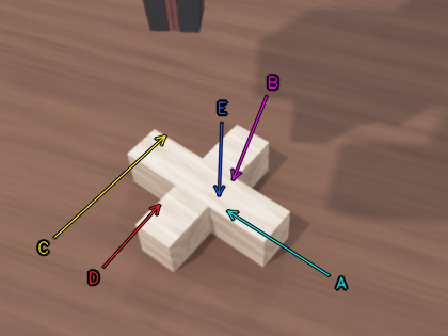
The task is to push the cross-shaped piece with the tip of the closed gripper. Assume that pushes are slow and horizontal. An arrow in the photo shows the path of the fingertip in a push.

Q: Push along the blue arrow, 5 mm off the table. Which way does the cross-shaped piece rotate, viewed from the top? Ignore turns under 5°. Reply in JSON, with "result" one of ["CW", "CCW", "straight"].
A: {"result": "CW"}
